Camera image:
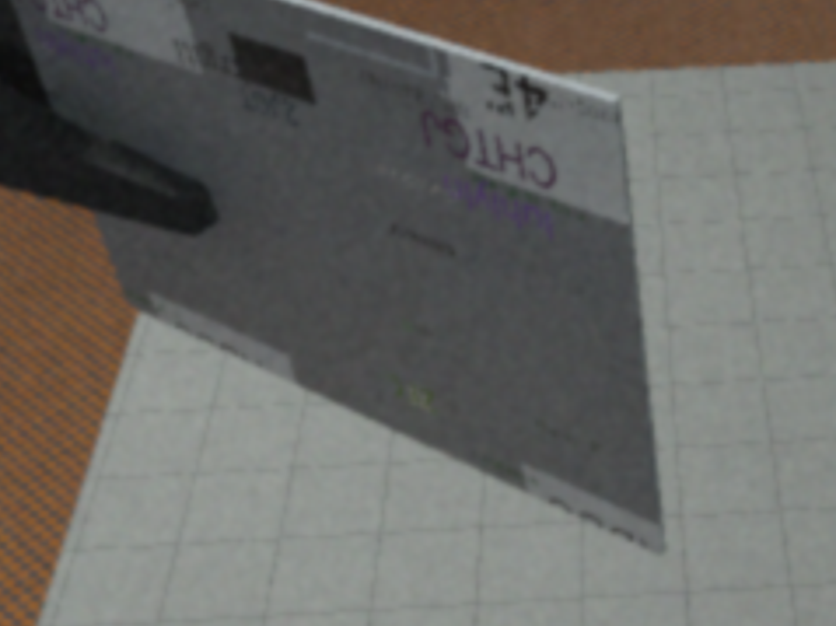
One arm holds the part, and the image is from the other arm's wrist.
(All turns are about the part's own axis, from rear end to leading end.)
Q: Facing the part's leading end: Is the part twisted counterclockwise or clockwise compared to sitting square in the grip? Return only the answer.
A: clockwise
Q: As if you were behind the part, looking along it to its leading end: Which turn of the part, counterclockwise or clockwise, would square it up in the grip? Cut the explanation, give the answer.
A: clockwise
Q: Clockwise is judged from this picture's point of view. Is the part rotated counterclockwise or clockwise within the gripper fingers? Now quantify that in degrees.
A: clockwise, 8 degrees
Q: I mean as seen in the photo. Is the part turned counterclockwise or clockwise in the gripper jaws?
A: clockwise
